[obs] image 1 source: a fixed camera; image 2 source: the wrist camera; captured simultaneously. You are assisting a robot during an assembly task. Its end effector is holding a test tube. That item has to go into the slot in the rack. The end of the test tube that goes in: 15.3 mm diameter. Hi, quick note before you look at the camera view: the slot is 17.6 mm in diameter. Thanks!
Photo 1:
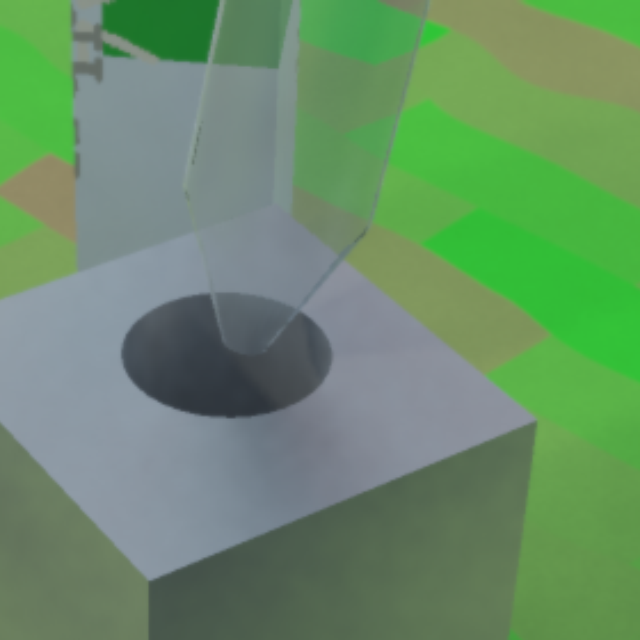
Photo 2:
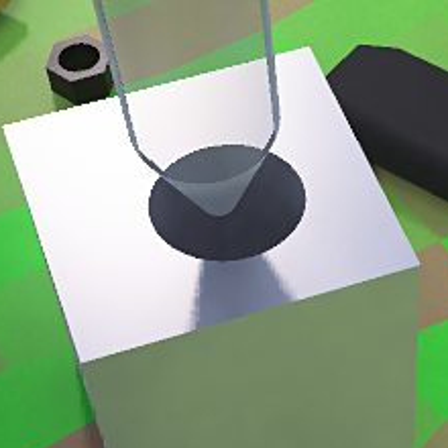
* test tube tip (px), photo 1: (244, 341)

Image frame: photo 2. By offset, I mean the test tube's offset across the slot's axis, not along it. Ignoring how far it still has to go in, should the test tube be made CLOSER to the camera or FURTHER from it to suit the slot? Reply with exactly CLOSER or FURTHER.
FURTHER
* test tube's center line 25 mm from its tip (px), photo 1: (307, 72)
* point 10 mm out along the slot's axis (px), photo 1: (229, 252)

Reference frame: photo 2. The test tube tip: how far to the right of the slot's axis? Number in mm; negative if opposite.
-0.9

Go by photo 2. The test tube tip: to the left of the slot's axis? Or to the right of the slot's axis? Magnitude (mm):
left, 0.9 mm
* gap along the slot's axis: 1.4 mm

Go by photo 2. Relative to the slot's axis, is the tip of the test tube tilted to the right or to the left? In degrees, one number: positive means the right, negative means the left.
+1
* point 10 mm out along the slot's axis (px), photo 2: (217, 131)
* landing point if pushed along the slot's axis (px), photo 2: (220, 210)
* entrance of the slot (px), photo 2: (226, 201)
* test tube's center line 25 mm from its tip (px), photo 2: (189, 39)
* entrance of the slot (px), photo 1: (226, 353)
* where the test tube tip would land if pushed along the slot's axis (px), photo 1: (244, 355)

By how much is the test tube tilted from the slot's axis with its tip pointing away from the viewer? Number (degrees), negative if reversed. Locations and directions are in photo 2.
+10

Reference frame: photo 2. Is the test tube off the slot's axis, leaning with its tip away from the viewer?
yes
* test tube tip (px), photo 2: (218, 200)
